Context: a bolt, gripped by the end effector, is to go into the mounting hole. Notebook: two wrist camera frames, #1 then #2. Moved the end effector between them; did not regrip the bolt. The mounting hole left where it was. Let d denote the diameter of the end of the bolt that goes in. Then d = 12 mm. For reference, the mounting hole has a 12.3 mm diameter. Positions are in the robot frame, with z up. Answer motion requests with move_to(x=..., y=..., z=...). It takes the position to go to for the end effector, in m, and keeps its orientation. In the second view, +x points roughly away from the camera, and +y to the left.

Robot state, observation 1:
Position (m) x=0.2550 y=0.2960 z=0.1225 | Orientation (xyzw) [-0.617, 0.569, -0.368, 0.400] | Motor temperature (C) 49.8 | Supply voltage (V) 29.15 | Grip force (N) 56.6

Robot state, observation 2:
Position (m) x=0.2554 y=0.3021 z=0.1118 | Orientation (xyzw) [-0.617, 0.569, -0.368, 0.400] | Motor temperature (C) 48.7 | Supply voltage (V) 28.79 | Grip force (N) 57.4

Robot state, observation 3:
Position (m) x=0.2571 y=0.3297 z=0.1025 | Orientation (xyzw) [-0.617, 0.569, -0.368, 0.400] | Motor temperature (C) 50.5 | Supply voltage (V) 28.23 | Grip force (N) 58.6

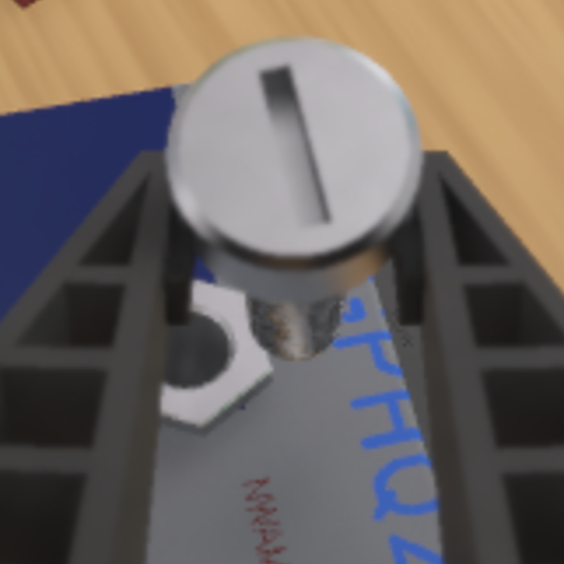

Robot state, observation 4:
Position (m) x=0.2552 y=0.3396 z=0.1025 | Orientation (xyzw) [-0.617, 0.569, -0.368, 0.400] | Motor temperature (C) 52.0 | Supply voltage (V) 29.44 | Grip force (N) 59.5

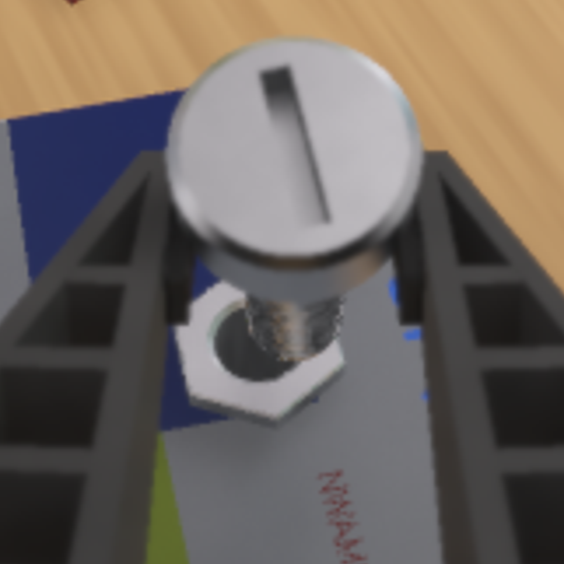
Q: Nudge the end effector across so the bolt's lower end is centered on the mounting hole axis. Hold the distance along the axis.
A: move_to(x=0.2638, y=0.3455, z=0.1025)
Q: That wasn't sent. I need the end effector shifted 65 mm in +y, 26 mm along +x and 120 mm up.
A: move_to(x=0.2812, y=0.4046, z=0.2225)
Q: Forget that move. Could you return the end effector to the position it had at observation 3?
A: move_to(x=0.2571, y=0.3297, z=0.1025)
